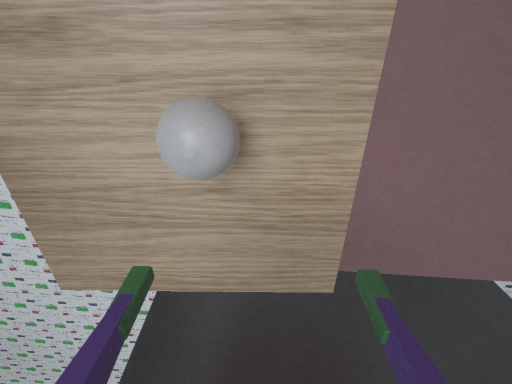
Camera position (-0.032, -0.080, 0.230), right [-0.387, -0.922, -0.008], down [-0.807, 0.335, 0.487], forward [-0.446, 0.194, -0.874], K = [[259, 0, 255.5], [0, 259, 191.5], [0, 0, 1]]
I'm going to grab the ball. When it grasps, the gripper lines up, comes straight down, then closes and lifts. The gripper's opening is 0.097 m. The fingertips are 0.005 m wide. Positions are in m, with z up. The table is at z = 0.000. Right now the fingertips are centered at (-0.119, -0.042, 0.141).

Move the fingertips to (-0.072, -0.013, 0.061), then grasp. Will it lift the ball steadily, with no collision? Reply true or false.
false

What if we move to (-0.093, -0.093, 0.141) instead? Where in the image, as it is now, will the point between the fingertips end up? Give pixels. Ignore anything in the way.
(347, 196)

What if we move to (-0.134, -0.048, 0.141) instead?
(277, 290)

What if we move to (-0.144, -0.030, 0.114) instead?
(252, 273)

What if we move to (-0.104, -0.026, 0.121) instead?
(217, 234)

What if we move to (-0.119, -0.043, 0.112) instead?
(256, 235)

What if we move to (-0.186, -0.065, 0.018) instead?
(303, 218)

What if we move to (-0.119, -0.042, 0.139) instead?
(254, 271)

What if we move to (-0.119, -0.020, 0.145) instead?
(211, 293)
